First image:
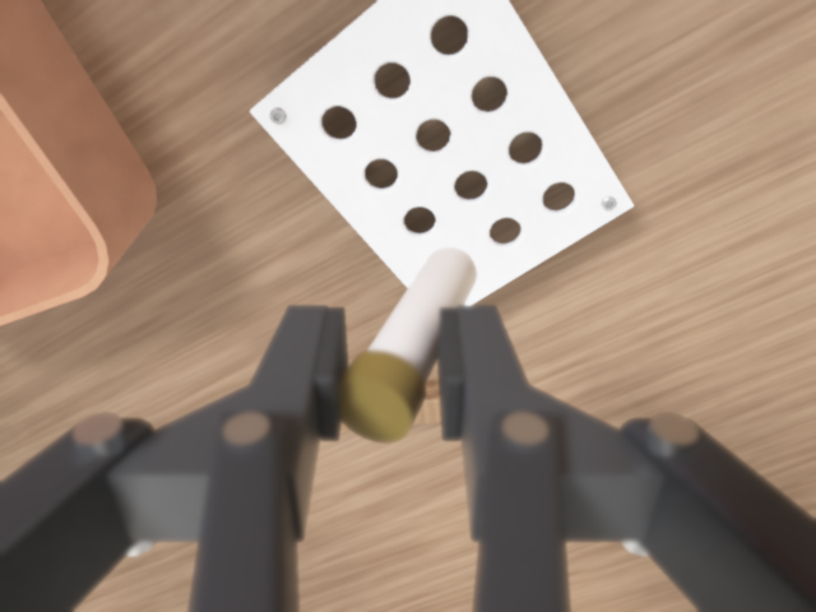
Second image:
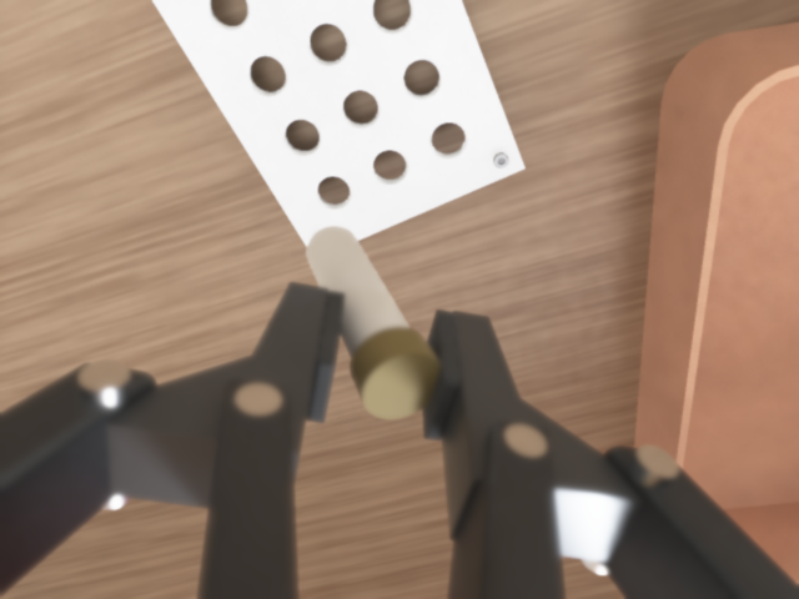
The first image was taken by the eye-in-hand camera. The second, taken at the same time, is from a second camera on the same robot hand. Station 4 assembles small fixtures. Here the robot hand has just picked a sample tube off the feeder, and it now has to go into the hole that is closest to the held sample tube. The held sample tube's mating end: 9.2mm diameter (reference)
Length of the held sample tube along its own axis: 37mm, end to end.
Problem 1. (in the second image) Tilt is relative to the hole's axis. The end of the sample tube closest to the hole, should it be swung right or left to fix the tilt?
It should be swung right.
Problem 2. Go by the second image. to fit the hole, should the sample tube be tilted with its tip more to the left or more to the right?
right
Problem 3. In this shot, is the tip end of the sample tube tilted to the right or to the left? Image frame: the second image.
It's tilted to the left.
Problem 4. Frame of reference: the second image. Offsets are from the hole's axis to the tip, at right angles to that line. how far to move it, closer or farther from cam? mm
closer, 2.7 mm
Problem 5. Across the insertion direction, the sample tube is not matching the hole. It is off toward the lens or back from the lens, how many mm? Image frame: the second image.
Back from the lens, 2.7 mm.
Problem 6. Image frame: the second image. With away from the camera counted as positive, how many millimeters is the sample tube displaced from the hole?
2.7 mm
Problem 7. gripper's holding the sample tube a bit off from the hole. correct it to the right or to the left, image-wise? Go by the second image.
to the right
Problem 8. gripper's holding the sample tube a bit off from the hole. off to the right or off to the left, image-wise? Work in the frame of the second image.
to the left
